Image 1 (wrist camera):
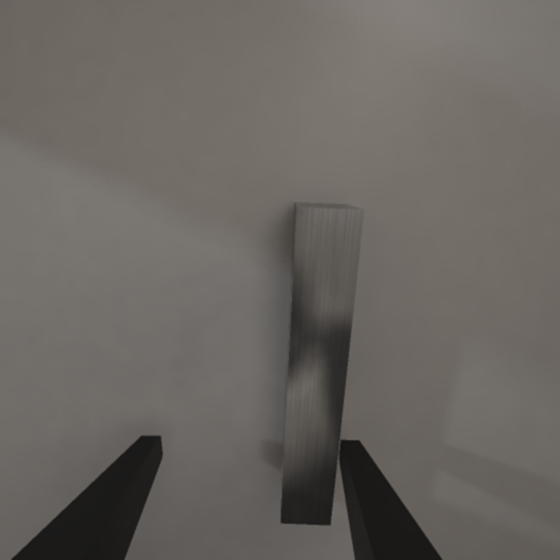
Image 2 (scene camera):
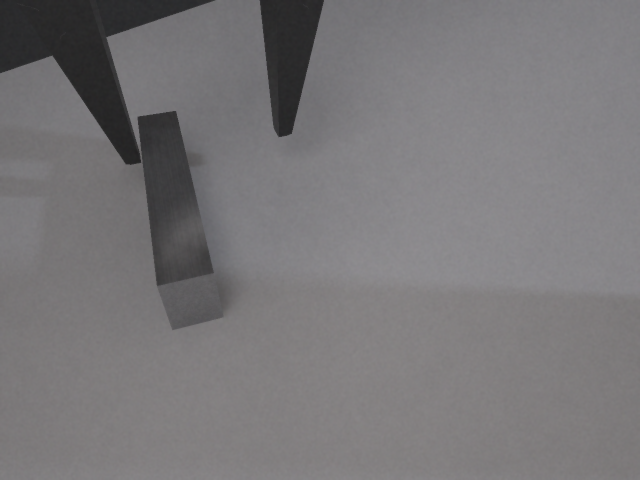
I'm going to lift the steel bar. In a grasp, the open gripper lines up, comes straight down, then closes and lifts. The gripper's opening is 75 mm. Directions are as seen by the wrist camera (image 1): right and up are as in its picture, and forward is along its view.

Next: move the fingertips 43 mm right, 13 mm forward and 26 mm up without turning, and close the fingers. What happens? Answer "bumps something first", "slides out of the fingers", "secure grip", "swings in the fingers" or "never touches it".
secure grip

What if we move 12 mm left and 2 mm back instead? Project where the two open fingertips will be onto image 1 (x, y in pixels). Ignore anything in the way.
(132, 447) and (312, 451)
